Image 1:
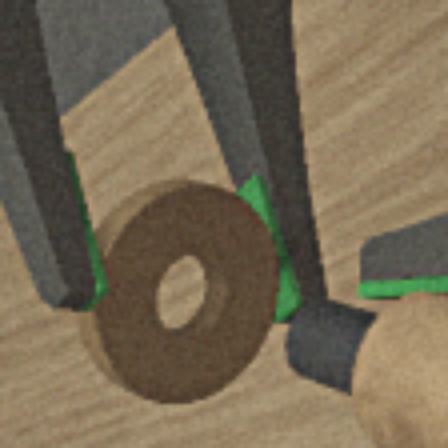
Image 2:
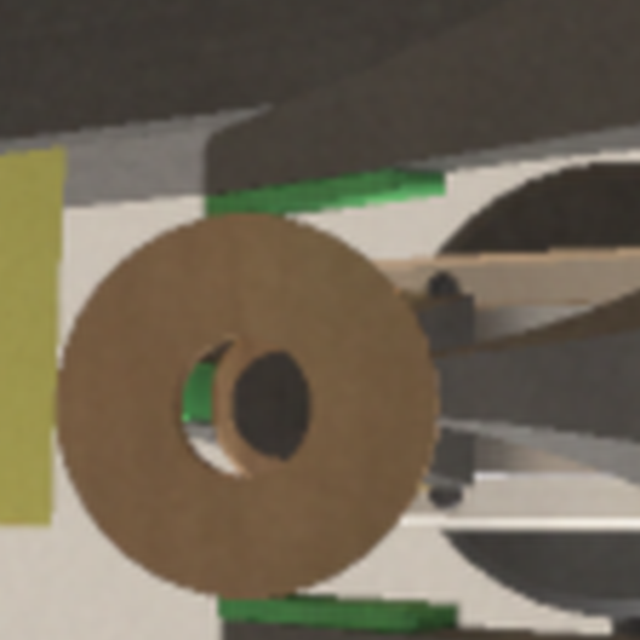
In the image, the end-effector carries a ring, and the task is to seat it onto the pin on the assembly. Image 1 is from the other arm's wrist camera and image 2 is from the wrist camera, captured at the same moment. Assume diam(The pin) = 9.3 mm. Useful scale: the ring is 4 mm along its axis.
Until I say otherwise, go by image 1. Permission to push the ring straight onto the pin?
Yes. It's lined up and straight, so slide it straight on.
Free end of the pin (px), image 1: [317, 339]
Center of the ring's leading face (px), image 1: [191, 296]
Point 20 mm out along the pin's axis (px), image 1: [214, 303]
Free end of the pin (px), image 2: [284, 405]
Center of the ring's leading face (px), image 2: [249, 406]
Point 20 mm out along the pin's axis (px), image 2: [256, 406]
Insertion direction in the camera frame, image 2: [0.22, -0.01, 0.98]
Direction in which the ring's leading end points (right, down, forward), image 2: [0.22, -0.01, 0.98]
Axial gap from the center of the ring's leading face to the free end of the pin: 24.8 mm
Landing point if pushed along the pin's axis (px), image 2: [284, 405]
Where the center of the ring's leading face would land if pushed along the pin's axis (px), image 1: [317, 339]
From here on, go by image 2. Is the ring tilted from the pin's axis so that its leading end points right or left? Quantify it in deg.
0°
